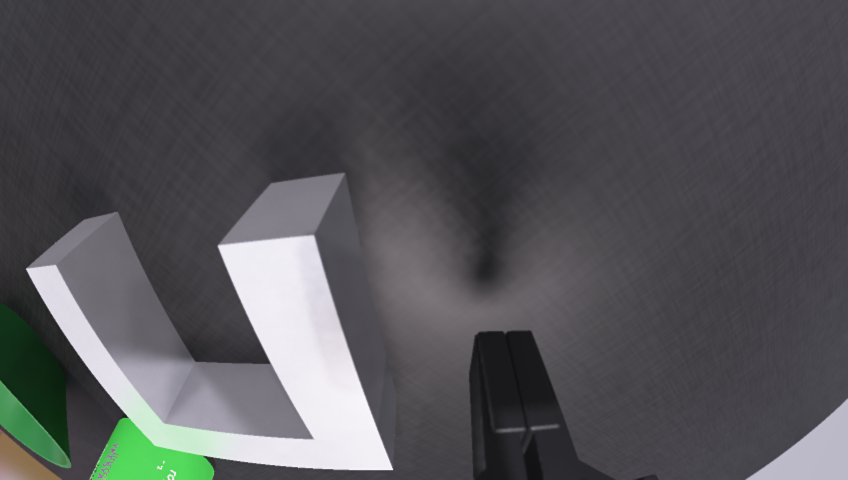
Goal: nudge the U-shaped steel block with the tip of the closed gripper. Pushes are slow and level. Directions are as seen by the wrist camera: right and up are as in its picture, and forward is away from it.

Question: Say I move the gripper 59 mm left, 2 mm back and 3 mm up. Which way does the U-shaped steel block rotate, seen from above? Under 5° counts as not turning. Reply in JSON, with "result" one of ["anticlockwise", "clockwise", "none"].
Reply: {"result": "anticlockwise"}

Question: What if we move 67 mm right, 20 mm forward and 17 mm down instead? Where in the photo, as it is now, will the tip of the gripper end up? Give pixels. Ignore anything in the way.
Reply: [655, 369]

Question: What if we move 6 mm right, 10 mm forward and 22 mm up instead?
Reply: [513, 275]
